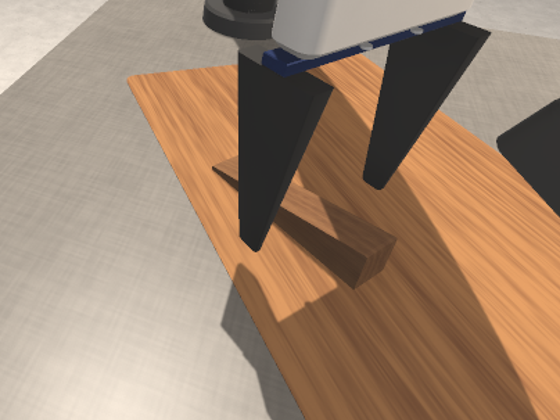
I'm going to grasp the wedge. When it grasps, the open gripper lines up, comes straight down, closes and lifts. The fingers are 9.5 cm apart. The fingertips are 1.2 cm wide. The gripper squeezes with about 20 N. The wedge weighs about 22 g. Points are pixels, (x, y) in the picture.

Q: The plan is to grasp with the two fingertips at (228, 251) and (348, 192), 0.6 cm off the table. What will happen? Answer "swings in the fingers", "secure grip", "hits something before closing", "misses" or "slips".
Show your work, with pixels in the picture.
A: Way in: clear.
The fingers overlap it by 1.0 cm from their tips.
Width at the pads: 2.4 cm
Once gripped, the pads press on it head-on.
Weight: about 22 g
Center of mass: (310, 219), 0.6 cm horizontally from the middle of where it's gripped
The pads can hold that.
Answer: secure grip
